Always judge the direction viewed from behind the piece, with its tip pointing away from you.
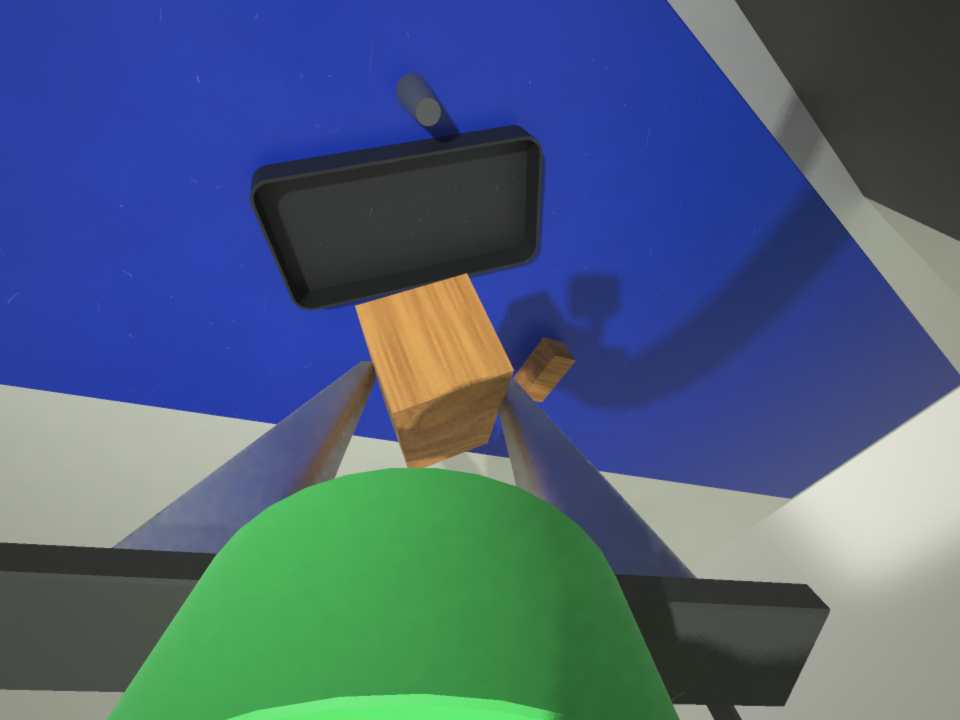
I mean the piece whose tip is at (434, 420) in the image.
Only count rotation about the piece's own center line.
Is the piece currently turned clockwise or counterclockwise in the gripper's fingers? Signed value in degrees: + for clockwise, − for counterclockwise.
-25
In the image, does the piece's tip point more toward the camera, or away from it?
Away
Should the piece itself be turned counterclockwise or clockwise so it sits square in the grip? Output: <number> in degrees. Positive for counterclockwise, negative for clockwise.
-25
